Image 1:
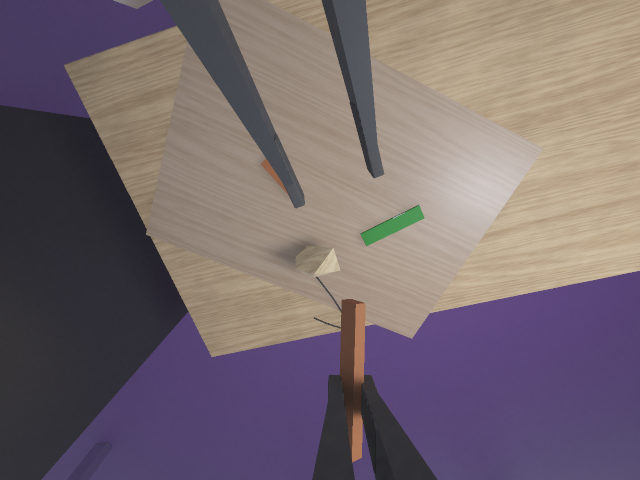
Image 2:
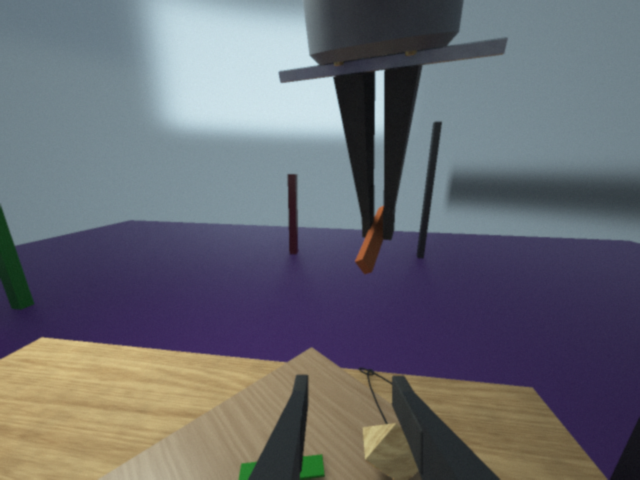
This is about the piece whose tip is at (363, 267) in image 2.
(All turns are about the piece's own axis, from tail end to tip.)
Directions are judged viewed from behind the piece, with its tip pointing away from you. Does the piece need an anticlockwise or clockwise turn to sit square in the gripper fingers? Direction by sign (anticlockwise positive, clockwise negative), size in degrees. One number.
32
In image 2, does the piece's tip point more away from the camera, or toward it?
toward
